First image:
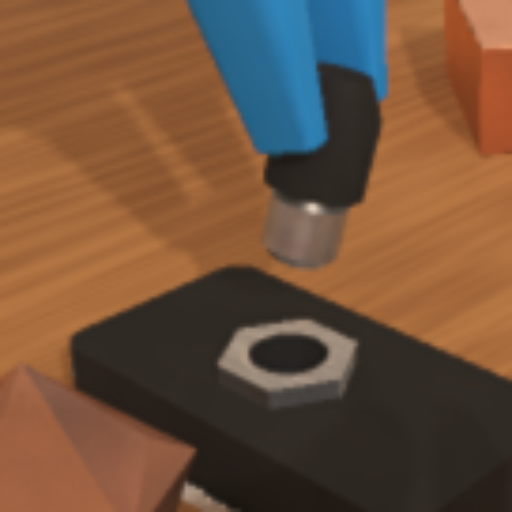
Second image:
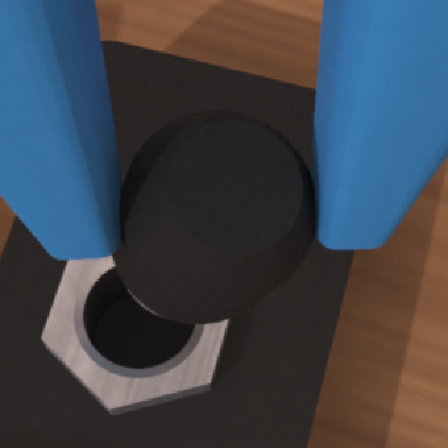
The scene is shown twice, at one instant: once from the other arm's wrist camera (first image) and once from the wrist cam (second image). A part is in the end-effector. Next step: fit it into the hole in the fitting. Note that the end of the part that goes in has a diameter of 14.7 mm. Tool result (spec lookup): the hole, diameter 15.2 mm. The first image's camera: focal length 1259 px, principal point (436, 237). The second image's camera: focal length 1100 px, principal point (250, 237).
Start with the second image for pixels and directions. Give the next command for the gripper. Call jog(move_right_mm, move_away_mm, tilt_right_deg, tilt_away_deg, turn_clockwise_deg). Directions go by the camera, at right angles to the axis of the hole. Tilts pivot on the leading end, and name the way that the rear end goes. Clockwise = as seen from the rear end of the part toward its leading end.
jog(-6.0, -0.1, -9, 11, 0)
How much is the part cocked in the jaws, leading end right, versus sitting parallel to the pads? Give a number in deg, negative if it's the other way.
-11
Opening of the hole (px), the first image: (288, 353)
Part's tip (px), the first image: (297, 257)
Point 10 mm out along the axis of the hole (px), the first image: (287, 306)
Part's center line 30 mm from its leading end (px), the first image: (332, 104)
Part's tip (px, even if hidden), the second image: (179, 261)
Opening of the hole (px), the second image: (140, 313)
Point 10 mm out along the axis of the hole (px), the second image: (134, 290)
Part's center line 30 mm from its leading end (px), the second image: (224, 202)
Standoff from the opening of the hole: 17 mm
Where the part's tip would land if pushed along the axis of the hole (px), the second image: (184, 304)
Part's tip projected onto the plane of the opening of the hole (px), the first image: (298, 337)
